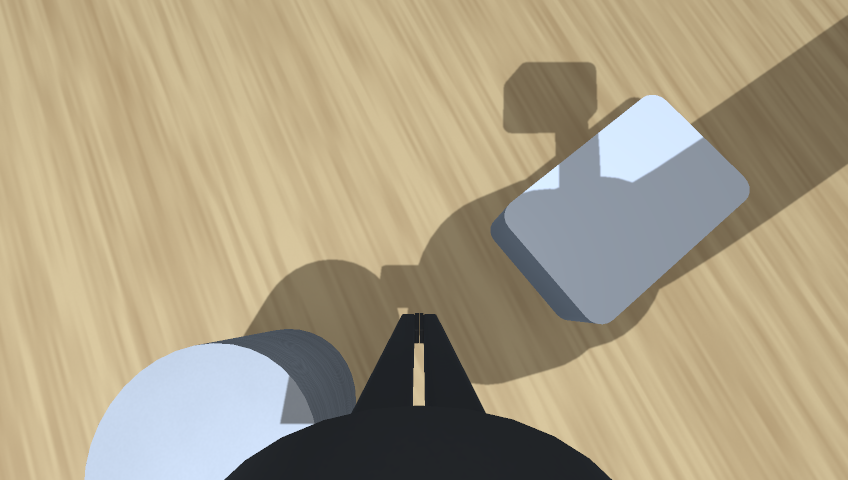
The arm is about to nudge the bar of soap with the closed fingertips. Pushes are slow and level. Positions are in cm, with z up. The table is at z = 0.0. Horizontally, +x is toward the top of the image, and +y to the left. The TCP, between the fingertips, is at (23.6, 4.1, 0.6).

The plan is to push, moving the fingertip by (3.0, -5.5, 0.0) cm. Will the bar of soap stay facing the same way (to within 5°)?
Yes

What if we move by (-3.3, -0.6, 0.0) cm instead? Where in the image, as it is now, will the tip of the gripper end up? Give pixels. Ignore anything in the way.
(432, 401)

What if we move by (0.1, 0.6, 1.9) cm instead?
(402, 317)

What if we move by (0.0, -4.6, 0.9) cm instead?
(532, 319)

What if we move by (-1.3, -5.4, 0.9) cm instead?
(554, 353)

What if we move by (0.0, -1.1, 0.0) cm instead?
(445, 318)

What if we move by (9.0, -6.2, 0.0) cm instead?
(548, 127)
